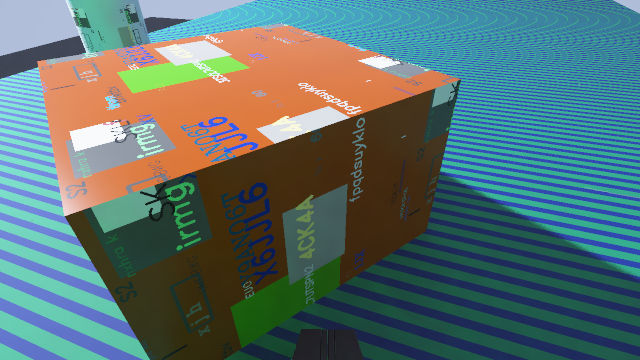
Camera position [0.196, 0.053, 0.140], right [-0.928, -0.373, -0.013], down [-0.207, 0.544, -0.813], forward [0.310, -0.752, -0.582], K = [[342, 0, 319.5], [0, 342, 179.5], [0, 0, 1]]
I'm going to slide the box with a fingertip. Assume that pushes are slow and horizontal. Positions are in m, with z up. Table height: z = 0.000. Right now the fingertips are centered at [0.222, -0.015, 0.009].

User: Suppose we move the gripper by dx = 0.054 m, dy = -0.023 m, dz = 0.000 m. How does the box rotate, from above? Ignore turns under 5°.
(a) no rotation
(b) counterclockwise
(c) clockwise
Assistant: c

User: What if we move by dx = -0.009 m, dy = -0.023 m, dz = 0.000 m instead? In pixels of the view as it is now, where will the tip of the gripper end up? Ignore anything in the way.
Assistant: [365, 301]
